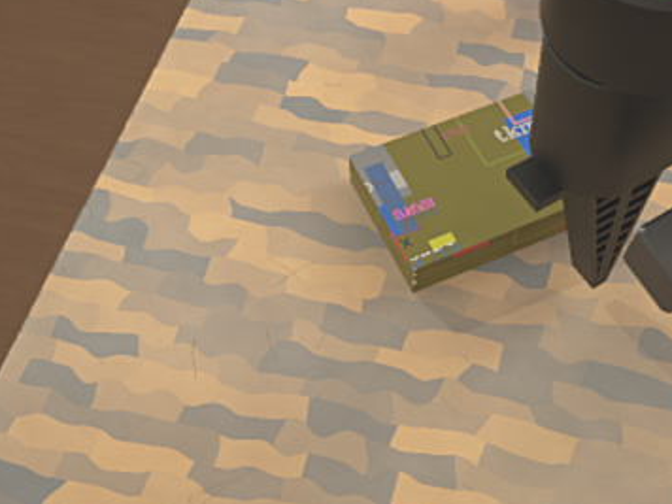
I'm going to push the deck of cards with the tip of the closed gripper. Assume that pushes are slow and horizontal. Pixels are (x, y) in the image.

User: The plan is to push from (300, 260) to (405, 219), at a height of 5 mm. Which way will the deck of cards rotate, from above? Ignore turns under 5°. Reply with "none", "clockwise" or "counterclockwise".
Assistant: none
